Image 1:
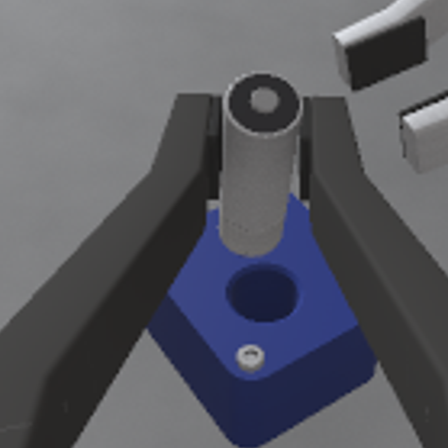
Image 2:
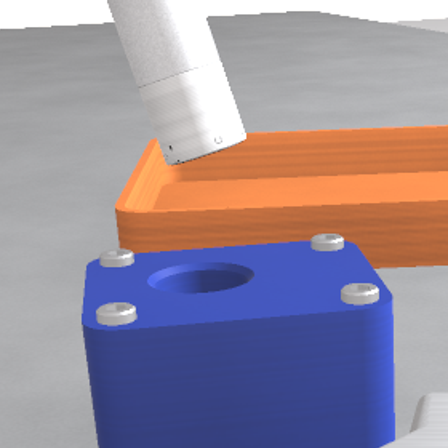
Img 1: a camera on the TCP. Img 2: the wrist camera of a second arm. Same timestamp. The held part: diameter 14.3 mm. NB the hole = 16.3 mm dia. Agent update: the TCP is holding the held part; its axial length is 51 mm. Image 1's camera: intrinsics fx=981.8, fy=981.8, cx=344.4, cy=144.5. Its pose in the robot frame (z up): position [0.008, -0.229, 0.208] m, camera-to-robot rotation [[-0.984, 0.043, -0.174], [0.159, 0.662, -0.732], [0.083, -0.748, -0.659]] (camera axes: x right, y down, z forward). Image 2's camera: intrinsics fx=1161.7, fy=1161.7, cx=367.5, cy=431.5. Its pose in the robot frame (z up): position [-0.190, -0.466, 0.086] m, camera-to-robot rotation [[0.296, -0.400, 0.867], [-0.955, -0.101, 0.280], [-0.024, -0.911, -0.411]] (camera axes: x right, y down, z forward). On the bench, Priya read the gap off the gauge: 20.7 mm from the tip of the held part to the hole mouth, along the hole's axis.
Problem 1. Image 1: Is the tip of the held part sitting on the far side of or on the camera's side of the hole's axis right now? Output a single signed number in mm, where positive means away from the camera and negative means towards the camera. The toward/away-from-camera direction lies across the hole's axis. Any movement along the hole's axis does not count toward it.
0.9

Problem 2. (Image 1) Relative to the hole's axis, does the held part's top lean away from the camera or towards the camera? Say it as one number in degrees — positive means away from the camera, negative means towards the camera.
-17

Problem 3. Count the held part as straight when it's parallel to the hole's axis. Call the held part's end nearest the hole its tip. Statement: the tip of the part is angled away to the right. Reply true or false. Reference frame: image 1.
false

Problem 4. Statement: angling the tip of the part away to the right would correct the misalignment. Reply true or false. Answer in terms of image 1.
true
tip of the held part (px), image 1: [250, 228]
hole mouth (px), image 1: [264, 292]
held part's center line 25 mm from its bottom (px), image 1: [256, 172]
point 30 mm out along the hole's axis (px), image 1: [269, 202]
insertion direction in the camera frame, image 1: [-0.08, 0.75, 0.66]
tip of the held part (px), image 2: [207, 152]
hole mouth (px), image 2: [201, 277]
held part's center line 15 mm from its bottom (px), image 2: [175, 64]
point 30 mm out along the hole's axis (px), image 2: [185, 99]
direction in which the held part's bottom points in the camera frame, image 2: [0.30, 0.90, 0.32]
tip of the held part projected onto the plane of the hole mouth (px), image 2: [216, 271]
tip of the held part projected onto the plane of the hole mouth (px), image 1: [248, 289]
